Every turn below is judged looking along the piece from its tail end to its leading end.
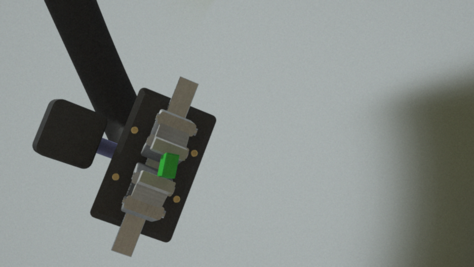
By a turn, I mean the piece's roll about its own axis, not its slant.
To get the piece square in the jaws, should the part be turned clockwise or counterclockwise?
counterclockwise
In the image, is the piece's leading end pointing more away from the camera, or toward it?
toward
